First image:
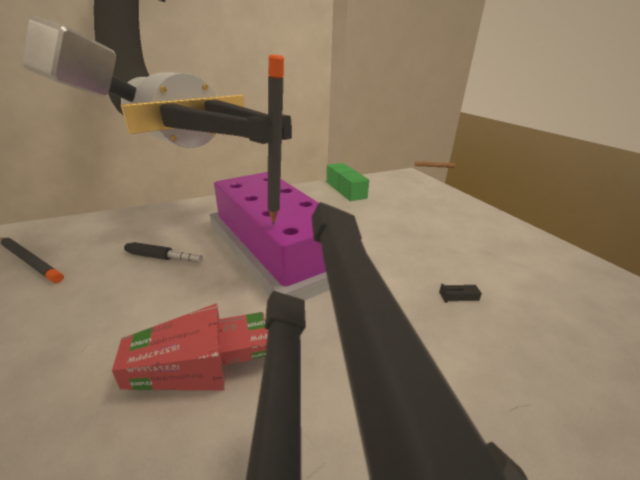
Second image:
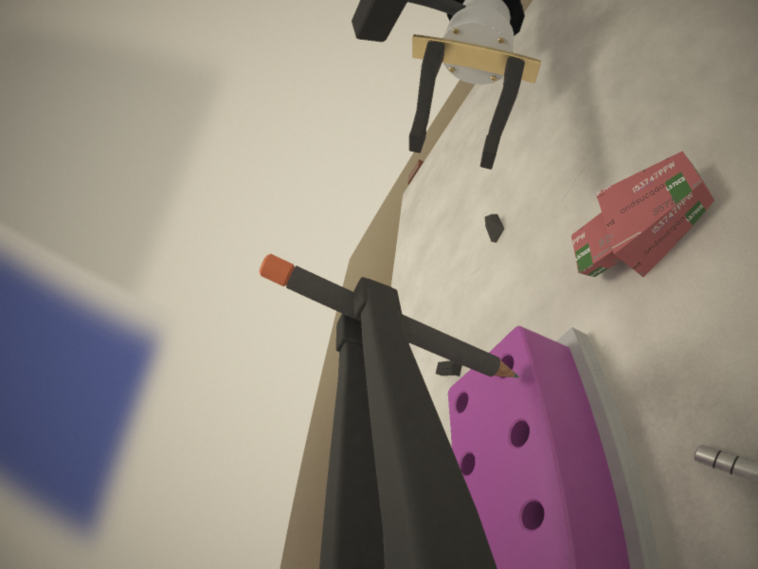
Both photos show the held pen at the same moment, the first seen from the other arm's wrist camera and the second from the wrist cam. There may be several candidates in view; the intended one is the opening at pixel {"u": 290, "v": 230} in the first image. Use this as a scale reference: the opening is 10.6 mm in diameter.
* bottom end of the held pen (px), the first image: [273, 224]
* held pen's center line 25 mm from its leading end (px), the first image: [273, 192]
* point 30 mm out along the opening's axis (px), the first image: [289, 190]
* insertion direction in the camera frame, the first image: [-0.02, 0.86, 0.51]
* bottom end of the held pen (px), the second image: [518, 377]
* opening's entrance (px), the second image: [504, 366]
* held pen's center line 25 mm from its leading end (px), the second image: [468, 355]
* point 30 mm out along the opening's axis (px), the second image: [448, 346]
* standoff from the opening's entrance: 2 mm
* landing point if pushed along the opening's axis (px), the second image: [521, 377]
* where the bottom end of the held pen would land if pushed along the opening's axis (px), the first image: [273, 226]
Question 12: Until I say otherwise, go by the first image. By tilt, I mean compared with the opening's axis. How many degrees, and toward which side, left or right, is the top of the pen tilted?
4 degrees, right
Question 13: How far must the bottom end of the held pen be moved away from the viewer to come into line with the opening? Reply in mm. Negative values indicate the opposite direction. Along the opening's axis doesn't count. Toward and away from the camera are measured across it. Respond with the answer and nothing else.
-7
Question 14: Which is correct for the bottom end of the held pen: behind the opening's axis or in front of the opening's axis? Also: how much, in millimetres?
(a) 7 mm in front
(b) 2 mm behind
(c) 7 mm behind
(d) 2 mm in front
c
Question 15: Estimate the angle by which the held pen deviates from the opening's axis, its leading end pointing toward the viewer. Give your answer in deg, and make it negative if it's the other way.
-5
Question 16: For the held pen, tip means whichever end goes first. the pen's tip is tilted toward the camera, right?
no
